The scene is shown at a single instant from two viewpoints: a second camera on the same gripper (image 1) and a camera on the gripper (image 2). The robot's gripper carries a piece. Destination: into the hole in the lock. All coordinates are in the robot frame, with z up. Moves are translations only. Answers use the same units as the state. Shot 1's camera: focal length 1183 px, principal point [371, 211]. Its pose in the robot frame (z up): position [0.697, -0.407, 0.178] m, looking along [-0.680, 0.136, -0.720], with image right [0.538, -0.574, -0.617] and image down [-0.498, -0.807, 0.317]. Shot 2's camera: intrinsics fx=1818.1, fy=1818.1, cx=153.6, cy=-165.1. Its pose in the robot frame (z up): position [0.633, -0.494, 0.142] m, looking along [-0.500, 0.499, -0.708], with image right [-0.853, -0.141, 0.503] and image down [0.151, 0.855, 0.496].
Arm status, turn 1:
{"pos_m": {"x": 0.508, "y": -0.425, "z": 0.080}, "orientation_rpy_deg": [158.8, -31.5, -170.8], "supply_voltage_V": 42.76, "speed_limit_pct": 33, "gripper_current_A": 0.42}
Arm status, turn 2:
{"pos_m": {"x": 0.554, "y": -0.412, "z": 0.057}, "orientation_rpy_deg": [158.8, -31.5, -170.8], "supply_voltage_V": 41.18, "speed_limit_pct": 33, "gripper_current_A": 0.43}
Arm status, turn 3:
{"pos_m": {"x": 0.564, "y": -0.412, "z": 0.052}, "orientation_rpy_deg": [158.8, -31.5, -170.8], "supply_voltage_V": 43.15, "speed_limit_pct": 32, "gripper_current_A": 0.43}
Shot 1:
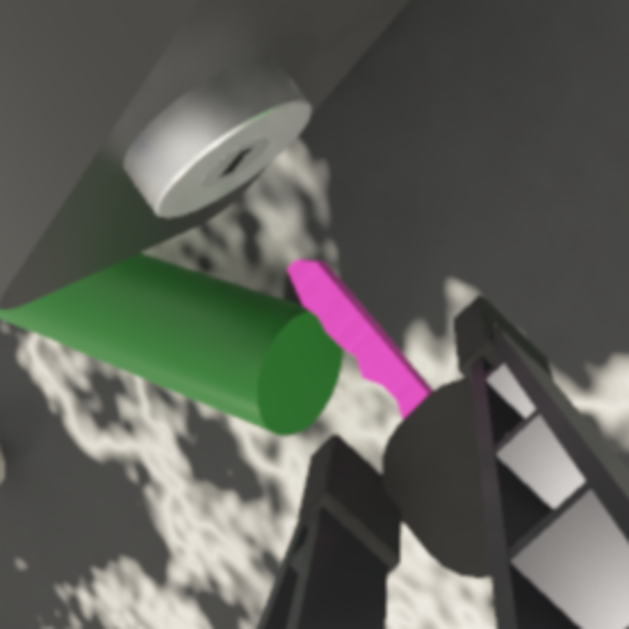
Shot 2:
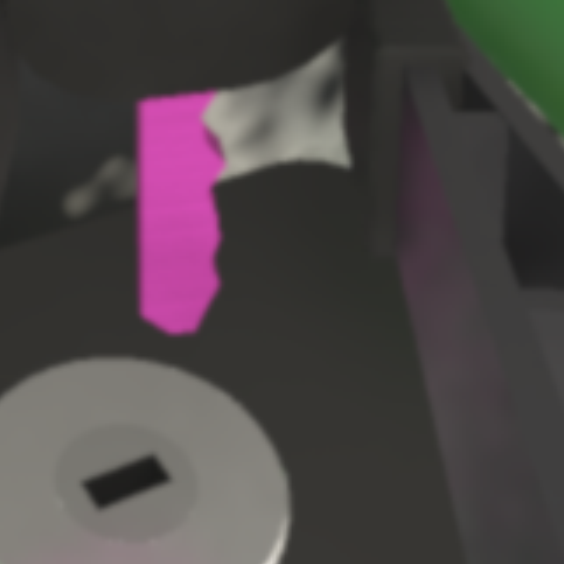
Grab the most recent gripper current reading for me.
0.43 A
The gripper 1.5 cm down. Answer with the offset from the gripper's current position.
{"x": 0.000, "y": 0.000, "z": -0.015}
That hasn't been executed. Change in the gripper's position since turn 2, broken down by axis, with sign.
{"x": 0.010, "y": 0.000, "z": -0.005}
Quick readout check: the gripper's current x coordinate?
0.564
